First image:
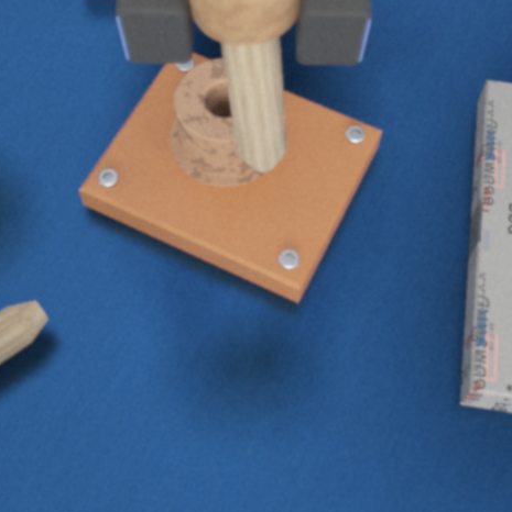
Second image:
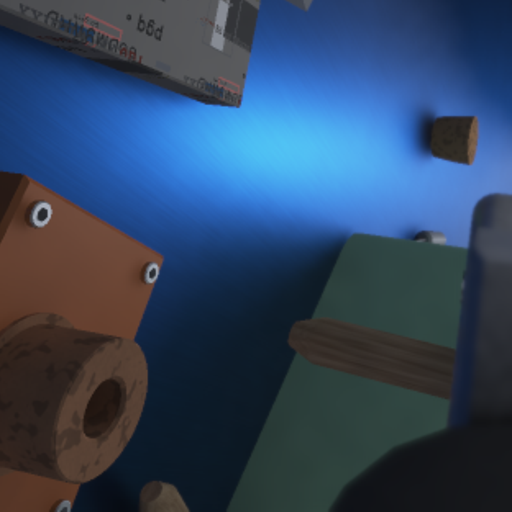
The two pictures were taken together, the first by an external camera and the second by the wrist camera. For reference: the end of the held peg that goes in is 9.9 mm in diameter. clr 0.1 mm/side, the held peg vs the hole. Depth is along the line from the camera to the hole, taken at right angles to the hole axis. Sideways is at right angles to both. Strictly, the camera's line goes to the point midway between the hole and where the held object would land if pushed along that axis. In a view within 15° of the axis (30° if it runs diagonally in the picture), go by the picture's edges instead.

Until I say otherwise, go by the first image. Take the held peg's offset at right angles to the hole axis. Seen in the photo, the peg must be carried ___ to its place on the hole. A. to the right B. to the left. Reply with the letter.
B
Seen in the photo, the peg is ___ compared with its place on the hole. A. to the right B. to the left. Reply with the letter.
A
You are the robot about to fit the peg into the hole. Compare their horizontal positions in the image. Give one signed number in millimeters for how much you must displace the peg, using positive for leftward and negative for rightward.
+8.4 mm
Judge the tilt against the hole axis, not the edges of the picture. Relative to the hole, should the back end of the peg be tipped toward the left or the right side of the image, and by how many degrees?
Toward the right side, 4 degrees
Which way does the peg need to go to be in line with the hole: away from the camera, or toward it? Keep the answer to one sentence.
It needs to go away from the camera.
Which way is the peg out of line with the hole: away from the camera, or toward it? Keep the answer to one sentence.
It is out of line toward the camera.
